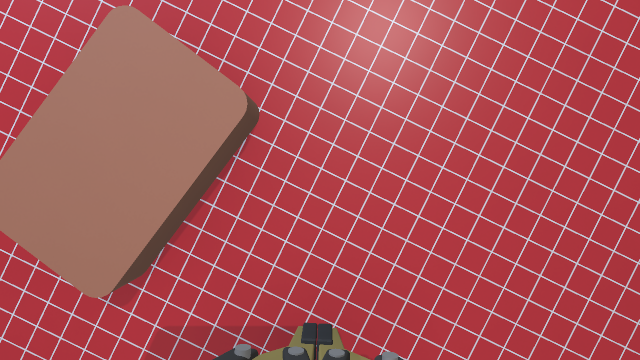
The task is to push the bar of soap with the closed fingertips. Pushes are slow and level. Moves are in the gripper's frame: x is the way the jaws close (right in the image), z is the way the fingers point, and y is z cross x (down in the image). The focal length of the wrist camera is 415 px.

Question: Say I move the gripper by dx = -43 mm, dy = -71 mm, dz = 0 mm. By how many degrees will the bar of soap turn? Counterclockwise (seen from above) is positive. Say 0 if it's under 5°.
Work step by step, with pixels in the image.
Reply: The push goes from (316, 351) to (203, 140).
In the image, it goes mostly up.
The center of mass is at (128, 154). Projected to the push's height, it's at (135, 154).
The push's line passes right of the center of mass.
Pushing up, right of the center of mass, turns it counterclockwise.
Answer: 28
